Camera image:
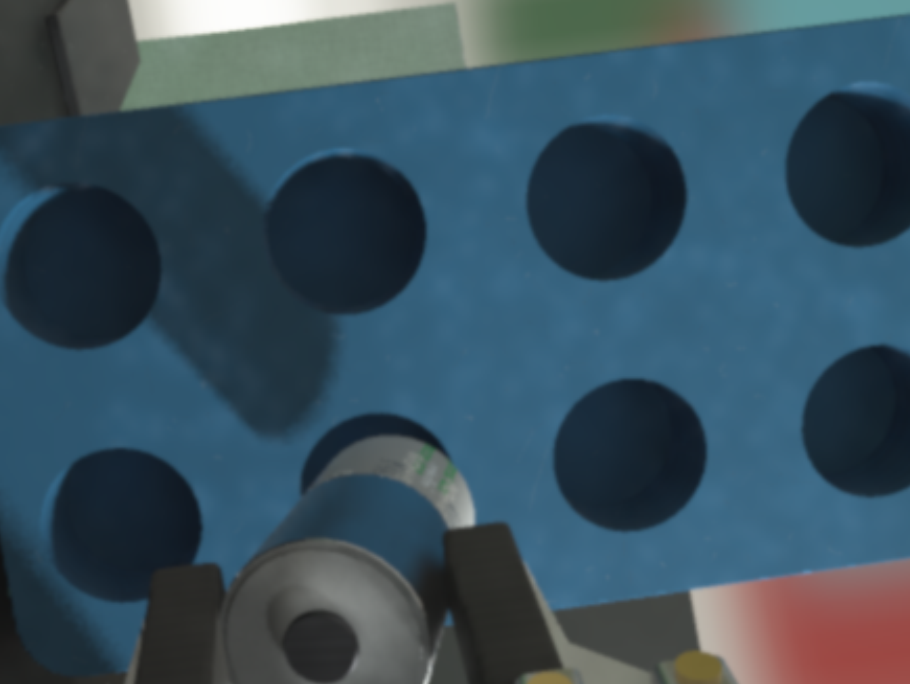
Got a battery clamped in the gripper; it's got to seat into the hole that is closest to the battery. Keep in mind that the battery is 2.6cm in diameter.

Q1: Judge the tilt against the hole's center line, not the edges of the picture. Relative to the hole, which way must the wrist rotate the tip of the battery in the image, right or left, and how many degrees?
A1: Left, 14 degrees

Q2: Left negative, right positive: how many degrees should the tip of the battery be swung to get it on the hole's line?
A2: -14°

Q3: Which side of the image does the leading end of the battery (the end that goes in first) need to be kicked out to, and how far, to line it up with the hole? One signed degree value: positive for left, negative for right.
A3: 14°

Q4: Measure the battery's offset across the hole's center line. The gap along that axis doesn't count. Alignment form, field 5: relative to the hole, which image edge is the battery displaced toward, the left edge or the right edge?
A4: Right edge

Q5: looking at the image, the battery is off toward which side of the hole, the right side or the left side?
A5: the right side

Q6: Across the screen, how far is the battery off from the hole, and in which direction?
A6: 1.5 mm to the right

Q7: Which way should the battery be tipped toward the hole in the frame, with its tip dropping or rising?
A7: dropping

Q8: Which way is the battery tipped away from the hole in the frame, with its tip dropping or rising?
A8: rising
